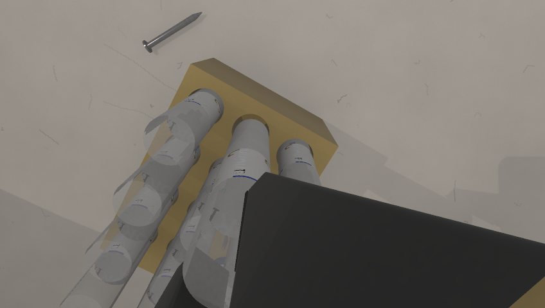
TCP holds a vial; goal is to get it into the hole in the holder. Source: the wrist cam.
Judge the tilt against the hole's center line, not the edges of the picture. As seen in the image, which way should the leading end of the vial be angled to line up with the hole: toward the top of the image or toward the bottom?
top

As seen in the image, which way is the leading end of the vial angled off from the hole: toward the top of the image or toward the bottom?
bottom

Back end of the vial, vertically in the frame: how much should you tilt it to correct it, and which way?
2°, down

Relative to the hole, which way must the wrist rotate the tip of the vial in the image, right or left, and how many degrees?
Right, 2 degrees
